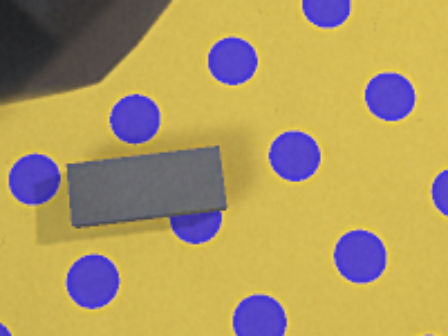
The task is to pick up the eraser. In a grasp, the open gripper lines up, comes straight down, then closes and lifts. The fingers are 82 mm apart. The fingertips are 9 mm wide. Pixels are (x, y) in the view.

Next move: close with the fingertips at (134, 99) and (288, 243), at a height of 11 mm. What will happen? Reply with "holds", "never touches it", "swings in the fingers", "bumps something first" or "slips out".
slips out
